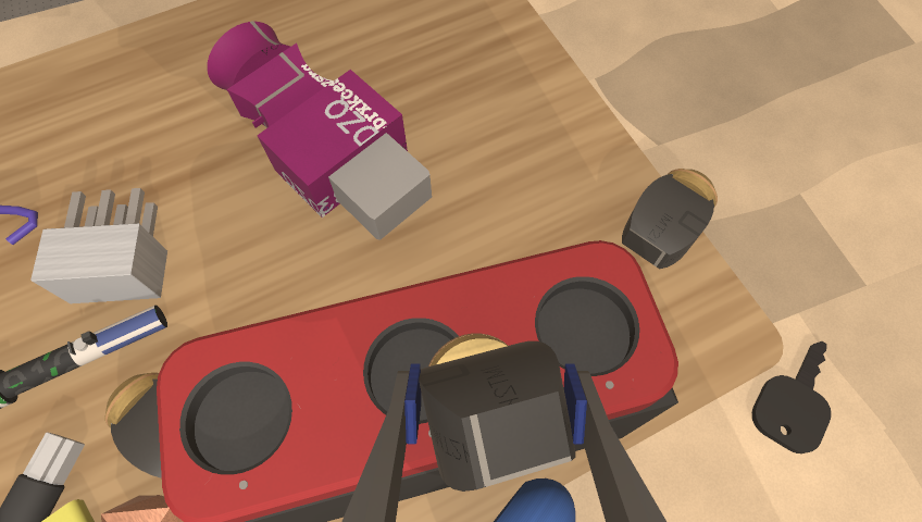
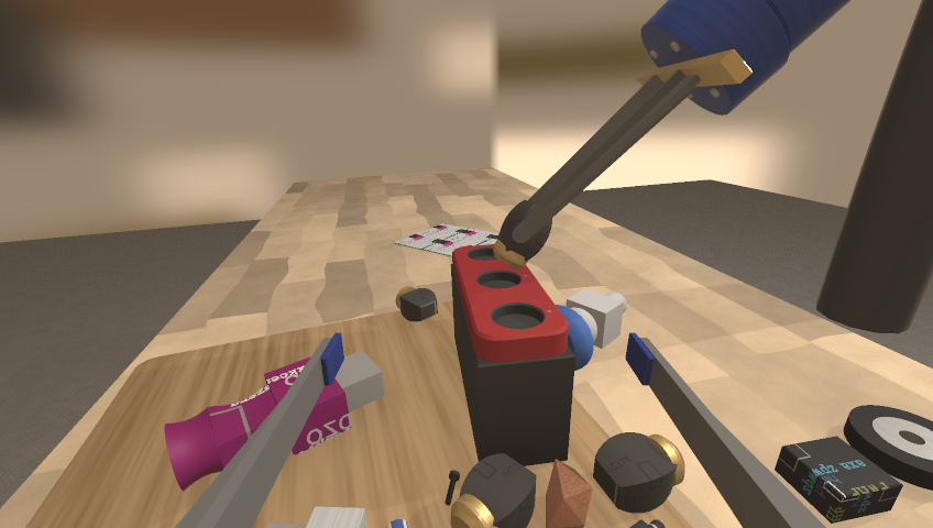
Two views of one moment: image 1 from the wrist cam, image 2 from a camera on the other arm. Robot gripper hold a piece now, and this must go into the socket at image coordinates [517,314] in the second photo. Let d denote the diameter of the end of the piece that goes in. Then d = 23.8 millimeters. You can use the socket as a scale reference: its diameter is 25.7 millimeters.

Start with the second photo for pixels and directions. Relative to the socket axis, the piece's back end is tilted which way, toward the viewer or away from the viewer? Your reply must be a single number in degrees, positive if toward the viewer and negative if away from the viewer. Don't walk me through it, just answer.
-13
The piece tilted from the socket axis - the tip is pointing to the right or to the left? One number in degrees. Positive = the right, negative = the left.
-30
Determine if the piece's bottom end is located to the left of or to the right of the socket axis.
Left
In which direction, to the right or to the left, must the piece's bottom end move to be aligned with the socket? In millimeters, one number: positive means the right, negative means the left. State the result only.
6.8
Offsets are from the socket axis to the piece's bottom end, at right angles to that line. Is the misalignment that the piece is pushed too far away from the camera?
Yes
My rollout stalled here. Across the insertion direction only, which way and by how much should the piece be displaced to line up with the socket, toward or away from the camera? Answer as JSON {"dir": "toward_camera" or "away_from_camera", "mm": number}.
{"dir": "toward_camera", "mm": 58.3}
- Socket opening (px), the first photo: [236, 416]
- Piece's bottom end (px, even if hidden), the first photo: [470, 377]
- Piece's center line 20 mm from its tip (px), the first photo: [490, 404]
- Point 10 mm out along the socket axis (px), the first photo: [221, 408]
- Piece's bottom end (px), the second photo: [505, 262]
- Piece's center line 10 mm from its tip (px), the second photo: [513, 248]
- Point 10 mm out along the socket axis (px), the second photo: [517, 297]
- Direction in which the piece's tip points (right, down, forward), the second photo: [-0.48, 0.85, 0.19]
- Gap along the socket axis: 5.8 mm
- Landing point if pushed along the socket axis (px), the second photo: [505, 270]
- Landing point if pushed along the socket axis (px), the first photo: [470, 382]
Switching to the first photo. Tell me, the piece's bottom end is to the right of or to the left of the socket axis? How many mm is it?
Right, 58.1 mm
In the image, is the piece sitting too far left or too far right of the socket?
Right
